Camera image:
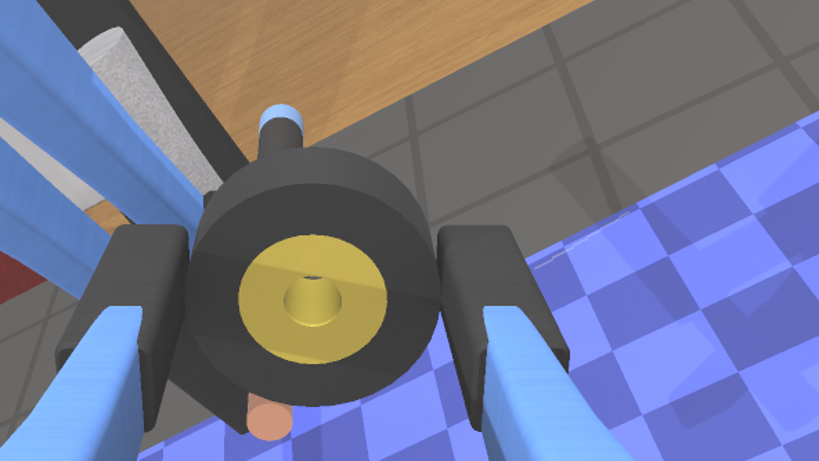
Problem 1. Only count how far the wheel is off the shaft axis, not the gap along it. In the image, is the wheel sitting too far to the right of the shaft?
Yes
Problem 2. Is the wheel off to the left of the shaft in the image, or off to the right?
It's off to the right.
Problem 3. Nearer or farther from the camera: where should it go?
farther
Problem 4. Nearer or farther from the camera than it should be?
nearer
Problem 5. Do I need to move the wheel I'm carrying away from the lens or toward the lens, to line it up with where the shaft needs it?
I need to move it away from the lens.
